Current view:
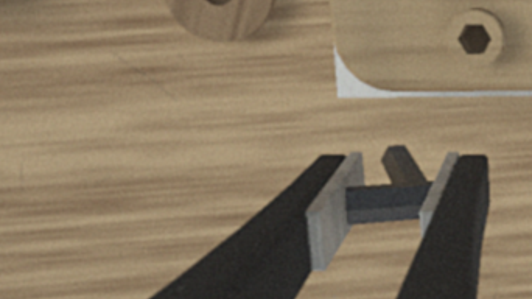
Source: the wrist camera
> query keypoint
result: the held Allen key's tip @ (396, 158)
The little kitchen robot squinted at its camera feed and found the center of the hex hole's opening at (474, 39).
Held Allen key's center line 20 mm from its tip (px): (409, 181)
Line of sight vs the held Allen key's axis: 13.4°
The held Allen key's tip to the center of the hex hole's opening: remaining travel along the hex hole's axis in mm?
Unclear from nearly end-on: about 0 to 8 mm. A side view would help.
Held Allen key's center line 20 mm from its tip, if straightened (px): (374, 181)
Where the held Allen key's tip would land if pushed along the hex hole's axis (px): (400, 154)
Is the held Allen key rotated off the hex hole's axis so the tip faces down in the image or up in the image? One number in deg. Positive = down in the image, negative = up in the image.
-0.5
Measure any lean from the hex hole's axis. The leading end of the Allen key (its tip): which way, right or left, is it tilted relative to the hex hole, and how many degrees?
Left, 17.9°
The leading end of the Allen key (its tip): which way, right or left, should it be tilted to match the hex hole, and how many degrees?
Right, 17.9°
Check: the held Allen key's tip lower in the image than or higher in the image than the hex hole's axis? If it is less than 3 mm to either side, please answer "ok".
Lower
